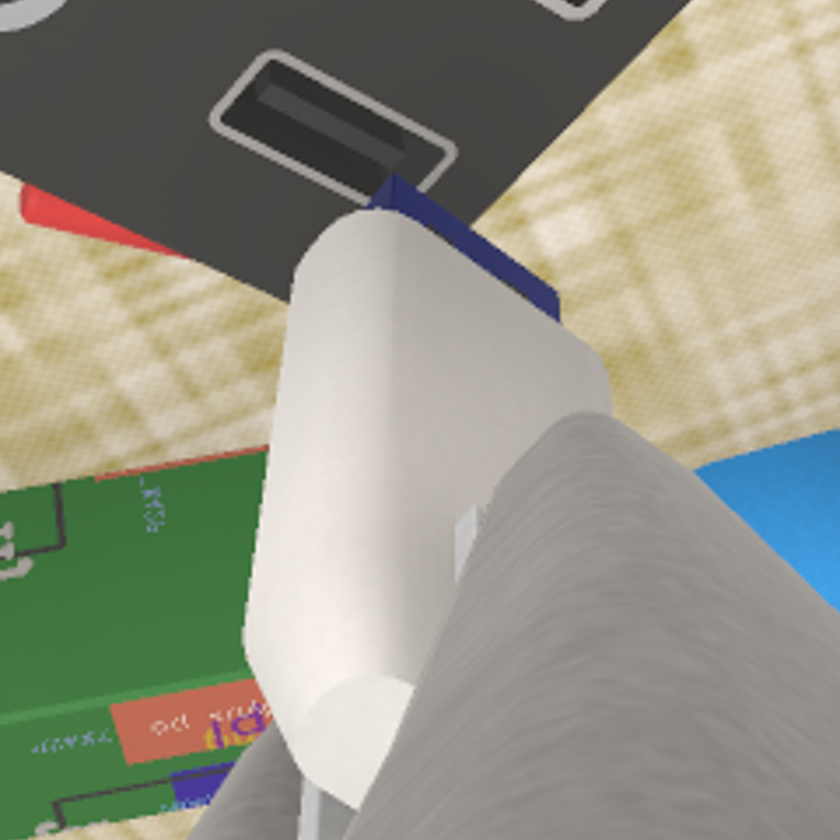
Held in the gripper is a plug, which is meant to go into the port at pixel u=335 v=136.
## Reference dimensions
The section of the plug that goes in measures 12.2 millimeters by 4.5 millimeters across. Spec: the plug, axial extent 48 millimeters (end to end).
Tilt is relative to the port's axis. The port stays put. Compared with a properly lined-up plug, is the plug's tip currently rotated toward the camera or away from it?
The tip is rotated 19° away from the camera.
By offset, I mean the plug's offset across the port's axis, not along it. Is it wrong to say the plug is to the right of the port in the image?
No
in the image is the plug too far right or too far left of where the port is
too far right
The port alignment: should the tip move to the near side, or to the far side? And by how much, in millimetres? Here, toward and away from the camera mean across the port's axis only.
Near side, 7.2 mm
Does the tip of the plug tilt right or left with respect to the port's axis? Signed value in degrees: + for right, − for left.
+7
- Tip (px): x=453, y=259
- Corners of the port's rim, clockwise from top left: x=271, y=55, x=450, y=151, x=394, y=210, x=216, y=120
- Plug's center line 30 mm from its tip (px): x=451, y=542
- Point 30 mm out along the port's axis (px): x=427, y=534
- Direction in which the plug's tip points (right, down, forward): [0.00, -0.53, 0.85]
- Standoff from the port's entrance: 4.6 mm
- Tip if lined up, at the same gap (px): x=347, y=189
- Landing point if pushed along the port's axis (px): x=439, y=207
